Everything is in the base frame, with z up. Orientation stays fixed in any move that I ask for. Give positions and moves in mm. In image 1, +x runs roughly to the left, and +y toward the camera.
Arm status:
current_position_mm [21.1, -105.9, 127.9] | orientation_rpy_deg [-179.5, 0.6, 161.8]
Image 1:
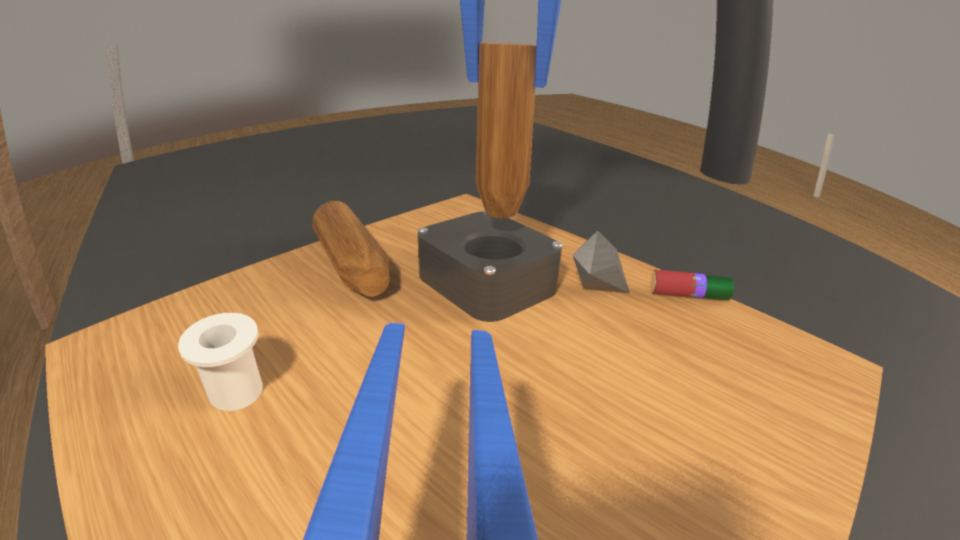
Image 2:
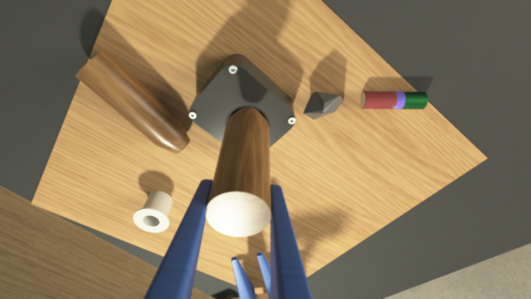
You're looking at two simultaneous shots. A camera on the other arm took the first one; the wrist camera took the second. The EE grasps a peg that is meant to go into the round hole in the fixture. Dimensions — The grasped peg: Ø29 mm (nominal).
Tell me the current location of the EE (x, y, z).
[21.1, -105.9, 127.9]
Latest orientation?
[-179.5, 0.6, 161.8]
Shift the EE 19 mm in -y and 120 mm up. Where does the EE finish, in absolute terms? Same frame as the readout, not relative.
[21.1, -124.9, 247.9]
